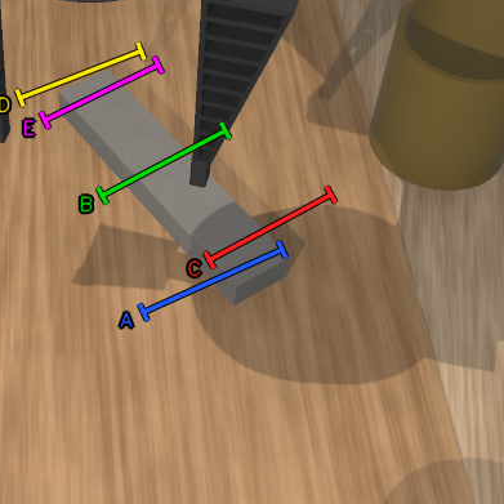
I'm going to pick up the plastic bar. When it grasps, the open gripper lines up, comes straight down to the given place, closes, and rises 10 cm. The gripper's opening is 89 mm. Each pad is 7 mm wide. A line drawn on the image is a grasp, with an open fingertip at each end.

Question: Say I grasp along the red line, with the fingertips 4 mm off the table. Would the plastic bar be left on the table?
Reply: Yes
